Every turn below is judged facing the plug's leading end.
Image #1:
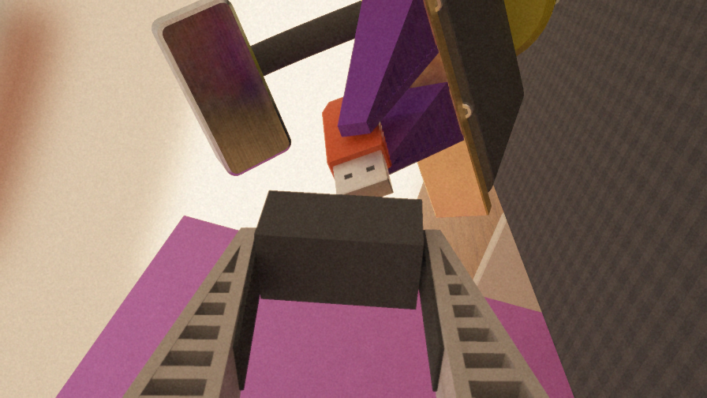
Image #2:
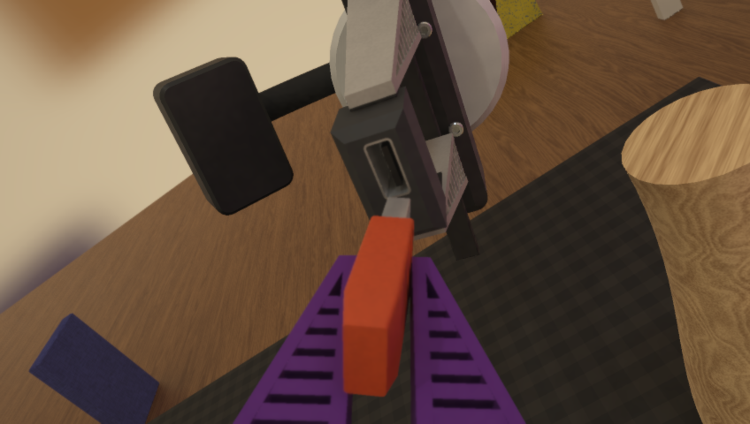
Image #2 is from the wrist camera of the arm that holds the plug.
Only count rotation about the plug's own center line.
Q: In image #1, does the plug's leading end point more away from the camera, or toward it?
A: Toward
